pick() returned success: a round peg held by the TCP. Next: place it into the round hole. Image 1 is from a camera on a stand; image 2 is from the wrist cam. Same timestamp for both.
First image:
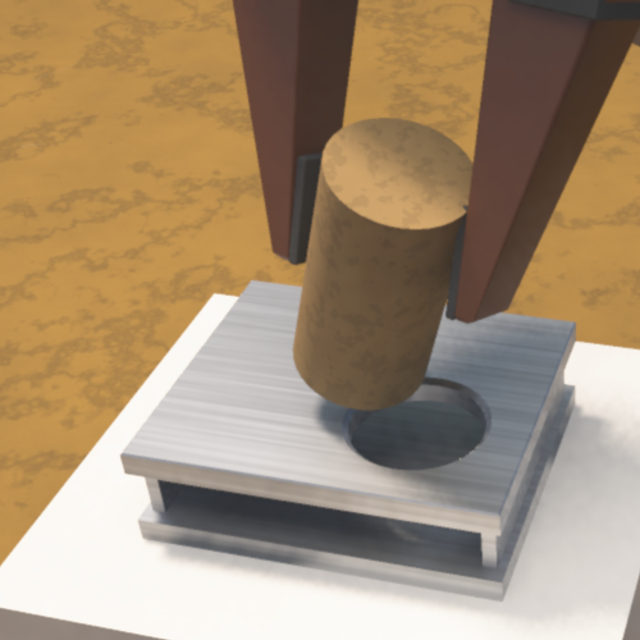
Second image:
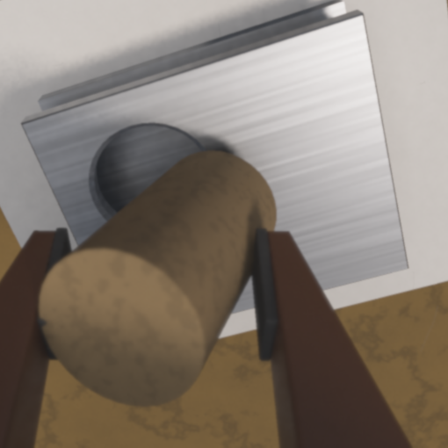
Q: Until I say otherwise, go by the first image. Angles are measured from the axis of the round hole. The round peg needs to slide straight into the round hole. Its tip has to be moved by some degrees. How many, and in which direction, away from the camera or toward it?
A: 15.8 degrees, toward the camera.

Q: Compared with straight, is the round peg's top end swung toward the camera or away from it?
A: The top end is swung toward the camera.

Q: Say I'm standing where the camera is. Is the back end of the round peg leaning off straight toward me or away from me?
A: Toward

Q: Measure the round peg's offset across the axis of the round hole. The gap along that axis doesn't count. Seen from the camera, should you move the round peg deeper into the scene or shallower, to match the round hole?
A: Shallower

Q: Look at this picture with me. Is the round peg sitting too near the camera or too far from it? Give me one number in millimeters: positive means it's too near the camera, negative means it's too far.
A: -11.4 mm

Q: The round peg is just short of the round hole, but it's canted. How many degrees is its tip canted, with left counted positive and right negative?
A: +12.4°

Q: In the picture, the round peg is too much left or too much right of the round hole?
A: Too much left

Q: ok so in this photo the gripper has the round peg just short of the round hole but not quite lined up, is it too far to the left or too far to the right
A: too far to the left

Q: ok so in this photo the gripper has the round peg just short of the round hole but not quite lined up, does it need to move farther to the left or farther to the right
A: farther to the right
